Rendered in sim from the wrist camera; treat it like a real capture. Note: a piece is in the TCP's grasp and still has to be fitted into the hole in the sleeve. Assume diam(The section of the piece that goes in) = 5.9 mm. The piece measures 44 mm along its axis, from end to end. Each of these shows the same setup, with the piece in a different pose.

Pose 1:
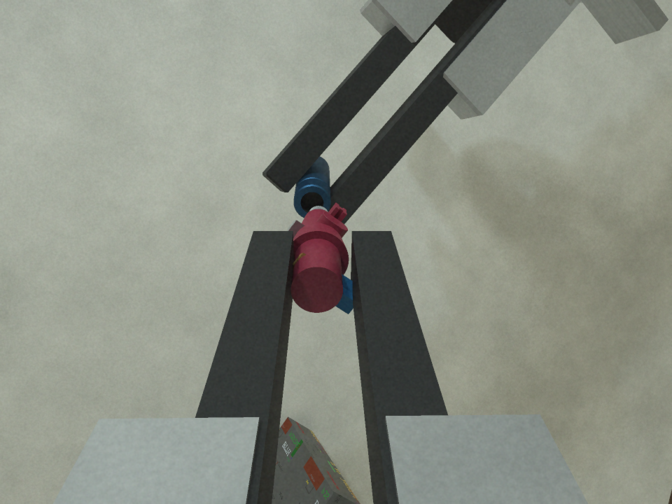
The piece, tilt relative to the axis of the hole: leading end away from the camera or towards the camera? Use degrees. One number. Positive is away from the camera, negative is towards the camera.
0
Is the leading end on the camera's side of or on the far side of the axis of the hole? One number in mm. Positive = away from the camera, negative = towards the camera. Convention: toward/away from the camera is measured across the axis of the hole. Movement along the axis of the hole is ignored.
1.4
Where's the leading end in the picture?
[318, 215]
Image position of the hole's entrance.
[312, 202]
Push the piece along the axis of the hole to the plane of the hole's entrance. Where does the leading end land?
[318, 207]
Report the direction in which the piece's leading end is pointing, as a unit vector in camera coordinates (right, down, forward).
[-0.03, -0.41, 0.91]
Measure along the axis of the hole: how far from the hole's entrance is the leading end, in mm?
6.6 mm

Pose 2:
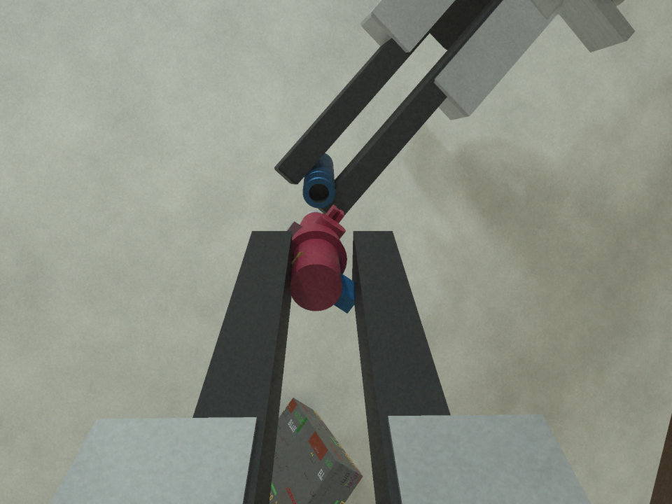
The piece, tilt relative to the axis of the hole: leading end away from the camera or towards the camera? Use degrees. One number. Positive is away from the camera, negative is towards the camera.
2
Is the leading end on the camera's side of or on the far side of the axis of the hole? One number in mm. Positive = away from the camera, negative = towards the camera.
-1.8
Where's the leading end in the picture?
[315, 219]
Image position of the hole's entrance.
[318, 193]
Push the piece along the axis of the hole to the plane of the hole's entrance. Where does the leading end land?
[316, 188]
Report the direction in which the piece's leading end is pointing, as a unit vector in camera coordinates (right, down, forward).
[-0.04, -0.37, 0.93]
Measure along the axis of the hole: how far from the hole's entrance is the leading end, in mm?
29.3 mm

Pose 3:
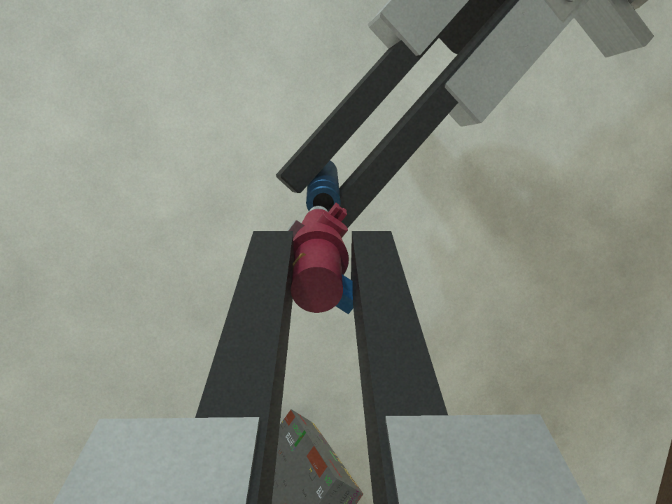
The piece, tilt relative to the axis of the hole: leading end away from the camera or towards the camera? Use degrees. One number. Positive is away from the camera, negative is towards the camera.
0
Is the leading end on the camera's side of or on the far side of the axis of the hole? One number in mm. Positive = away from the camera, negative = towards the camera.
-2.8
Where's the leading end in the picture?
[318, 215]
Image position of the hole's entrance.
[323, 203]
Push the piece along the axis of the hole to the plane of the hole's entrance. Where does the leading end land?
[318, 194]
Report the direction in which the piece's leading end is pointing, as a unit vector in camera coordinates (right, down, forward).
[-0.03, -0.41, 0.91]
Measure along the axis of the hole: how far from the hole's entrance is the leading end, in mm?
18.6 mm

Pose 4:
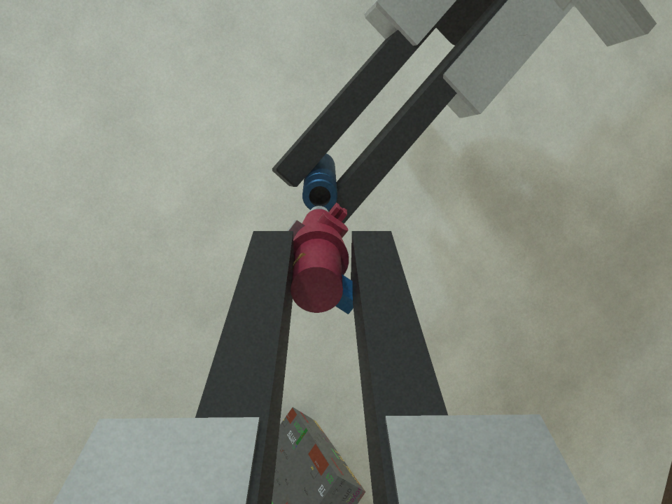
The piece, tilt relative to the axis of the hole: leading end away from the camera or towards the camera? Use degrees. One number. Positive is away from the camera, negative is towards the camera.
0
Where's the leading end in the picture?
[319, 215]
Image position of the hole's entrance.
[319, 196]
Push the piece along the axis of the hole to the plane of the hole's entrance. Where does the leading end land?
[319, 196]
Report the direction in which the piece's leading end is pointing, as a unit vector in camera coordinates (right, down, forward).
[-0.02, -0.41, 0.91]
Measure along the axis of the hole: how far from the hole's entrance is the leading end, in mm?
16.8 mm

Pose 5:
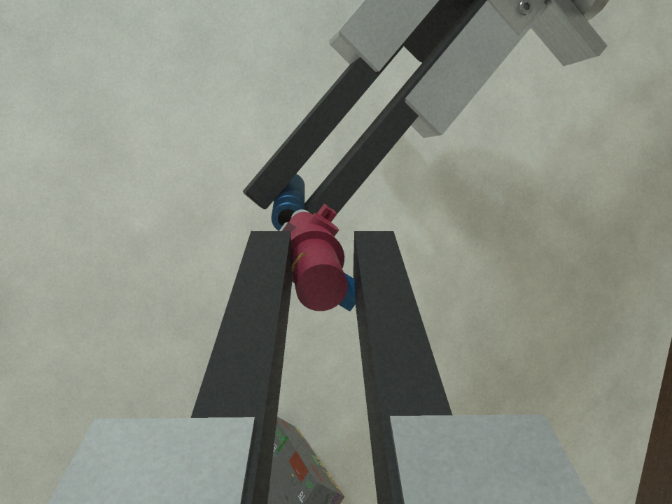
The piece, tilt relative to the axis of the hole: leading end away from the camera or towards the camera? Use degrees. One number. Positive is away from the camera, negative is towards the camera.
2
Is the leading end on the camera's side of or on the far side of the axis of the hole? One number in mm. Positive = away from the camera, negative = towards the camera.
-8.4
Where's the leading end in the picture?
[301, 219]
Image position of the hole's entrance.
[288, 218]
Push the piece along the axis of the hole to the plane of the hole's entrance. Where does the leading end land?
[301, 195]
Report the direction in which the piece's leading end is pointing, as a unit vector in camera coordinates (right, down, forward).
[-0.16, -0.38, 0.91]
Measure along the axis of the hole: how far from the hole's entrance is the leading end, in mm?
21.5 mm

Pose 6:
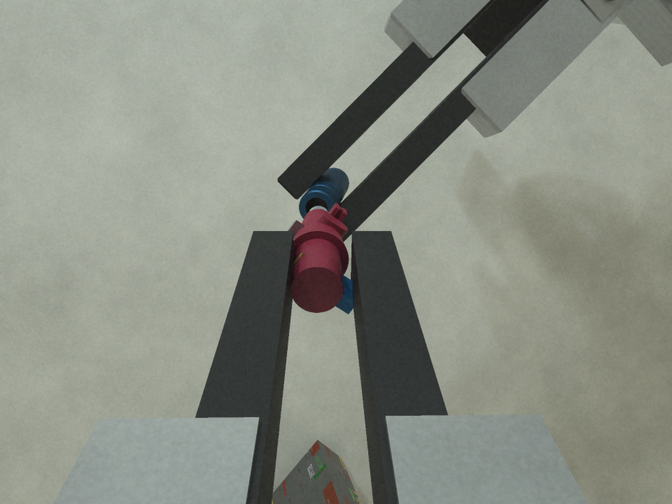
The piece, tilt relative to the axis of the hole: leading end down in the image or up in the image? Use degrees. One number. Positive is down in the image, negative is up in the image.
-4
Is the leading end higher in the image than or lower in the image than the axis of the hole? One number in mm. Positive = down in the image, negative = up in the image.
-0.4
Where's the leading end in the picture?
[318, 215]
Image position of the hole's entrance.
[316, 208]
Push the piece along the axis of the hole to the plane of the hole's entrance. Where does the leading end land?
[323, 207]
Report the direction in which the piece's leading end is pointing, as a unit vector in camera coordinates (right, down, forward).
[-0.03, -0.41, 0.91]
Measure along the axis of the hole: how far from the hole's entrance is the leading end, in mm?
8.5 mm

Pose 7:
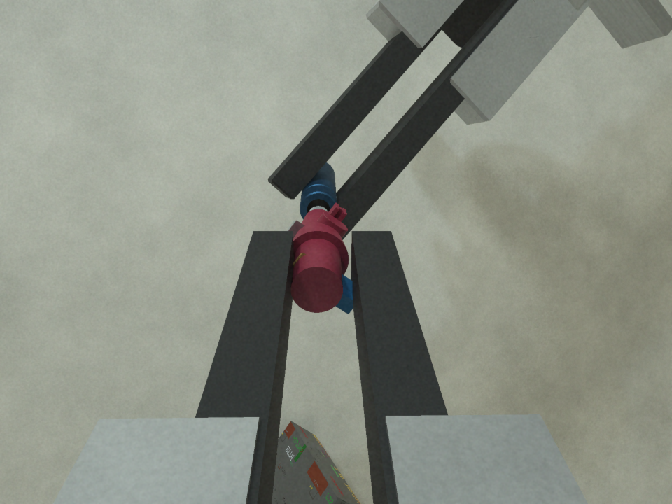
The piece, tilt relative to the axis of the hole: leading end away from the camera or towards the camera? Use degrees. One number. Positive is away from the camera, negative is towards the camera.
0
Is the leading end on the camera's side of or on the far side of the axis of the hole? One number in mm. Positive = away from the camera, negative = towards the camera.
0.0
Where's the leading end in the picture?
[318, 215]
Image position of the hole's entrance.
[318, 209]
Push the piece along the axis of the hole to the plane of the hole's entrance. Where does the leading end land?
[318, 209]
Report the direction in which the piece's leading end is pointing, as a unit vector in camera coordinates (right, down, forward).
[-0.03, -0.41, 0.91]
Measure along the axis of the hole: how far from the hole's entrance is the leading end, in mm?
4.6 mm

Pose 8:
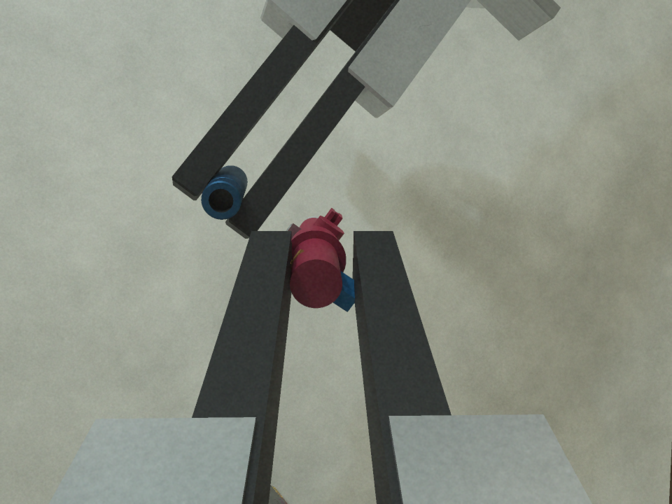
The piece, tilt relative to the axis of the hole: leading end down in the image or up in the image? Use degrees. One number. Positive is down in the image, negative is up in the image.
-2
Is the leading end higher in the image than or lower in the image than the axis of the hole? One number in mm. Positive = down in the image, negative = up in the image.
7.7
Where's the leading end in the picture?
[313, 226]
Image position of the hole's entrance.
[221, 200]
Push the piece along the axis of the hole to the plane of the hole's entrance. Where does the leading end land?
[312, 225]
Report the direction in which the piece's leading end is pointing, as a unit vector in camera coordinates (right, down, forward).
[-0.06, -0.31, 0.95]
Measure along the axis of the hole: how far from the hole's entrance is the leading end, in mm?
Can't tell exactly when looking along the axis: probably 0 to 4 mm. A look from the side would settle it.
